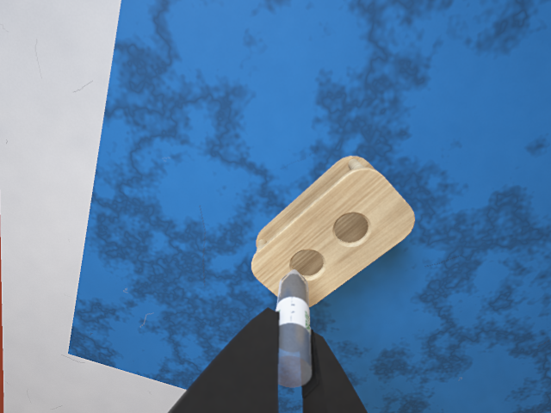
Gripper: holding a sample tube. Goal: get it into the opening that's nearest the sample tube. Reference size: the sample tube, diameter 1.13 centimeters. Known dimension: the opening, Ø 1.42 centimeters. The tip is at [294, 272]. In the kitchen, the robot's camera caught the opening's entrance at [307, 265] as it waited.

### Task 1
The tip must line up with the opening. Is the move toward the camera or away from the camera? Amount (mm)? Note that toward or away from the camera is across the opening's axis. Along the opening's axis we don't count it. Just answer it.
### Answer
away, 2 mm
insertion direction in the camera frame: [0.05, -0.38, 0.92]
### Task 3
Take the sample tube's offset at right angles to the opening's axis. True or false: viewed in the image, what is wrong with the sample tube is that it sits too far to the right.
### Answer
False
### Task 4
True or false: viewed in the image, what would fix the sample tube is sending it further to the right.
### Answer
True
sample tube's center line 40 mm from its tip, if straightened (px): [296, 346]
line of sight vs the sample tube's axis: 31.5 degrees
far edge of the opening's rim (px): [308, 278]
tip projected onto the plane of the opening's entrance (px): [293, 262]
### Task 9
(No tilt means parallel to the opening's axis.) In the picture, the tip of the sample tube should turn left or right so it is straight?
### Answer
left
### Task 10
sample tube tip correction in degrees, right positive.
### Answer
-2.0
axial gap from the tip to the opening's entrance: 8 mm
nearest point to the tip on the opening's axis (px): [308, 275]
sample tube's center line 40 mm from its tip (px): [291, 344]
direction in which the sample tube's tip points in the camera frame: [0.09, -0.36, 0.93]
